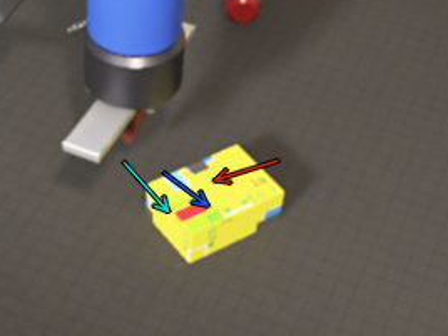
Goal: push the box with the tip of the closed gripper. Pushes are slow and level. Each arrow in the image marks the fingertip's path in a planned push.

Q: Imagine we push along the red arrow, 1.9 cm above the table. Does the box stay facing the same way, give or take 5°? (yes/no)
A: no
